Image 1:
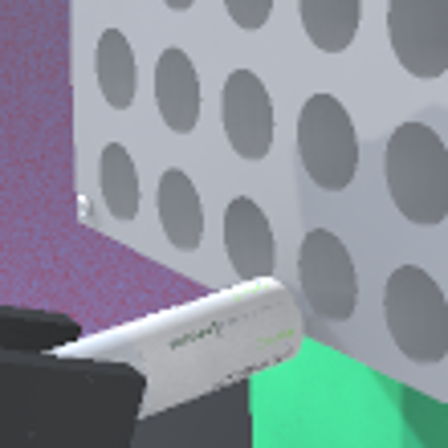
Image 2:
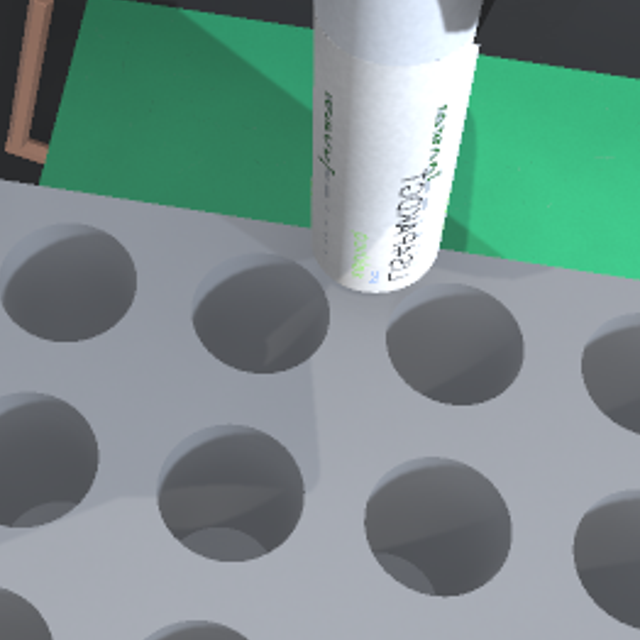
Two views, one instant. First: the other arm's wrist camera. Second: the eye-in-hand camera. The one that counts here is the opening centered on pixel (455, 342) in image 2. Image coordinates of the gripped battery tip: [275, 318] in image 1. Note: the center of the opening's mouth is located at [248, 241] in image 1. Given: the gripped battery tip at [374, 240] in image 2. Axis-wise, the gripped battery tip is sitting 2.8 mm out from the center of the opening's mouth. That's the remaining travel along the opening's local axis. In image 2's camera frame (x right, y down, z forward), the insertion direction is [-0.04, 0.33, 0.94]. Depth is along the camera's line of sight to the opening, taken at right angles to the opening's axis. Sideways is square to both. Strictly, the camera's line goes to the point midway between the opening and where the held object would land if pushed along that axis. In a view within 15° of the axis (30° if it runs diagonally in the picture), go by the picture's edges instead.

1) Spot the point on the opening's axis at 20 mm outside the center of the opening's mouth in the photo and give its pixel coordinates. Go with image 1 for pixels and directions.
[170, 260]
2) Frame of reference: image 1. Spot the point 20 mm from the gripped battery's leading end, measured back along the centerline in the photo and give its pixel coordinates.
[203, 345]
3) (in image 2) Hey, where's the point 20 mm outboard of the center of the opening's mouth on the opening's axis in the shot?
[495, 261]
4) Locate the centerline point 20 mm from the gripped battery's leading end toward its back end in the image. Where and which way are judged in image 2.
[385, 141]
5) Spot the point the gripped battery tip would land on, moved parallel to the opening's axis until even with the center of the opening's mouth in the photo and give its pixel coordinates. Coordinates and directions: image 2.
[371, 252]
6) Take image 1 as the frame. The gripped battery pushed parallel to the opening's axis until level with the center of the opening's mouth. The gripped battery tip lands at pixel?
[286, 315]
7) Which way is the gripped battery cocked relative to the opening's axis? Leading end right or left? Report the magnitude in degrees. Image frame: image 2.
7° right
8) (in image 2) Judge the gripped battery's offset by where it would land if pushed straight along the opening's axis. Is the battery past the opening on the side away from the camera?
Yes
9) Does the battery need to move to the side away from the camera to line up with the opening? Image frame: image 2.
No
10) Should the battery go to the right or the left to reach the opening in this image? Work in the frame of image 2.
The right
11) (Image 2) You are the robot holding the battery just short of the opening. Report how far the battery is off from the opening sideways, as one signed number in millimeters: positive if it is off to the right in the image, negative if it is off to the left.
-15.9 mm
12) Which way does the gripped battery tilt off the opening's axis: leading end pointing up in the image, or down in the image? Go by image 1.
Up
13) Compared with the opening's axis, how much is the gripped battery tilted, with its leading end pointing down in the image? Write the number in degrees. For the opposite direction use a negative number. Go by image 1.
-3
